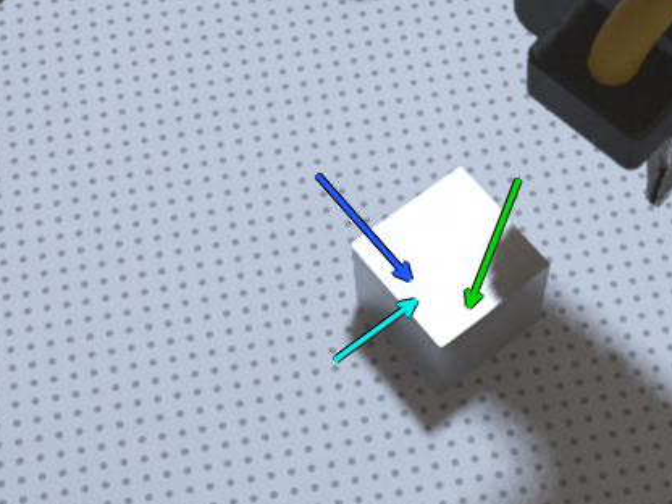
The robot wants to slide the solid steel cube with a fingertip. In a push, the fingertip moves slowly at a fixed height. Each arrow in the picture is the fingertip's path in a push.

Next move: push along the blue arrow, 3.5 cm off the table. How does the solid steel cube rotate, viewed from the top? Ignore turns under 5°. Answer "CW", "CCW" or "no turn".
CCW
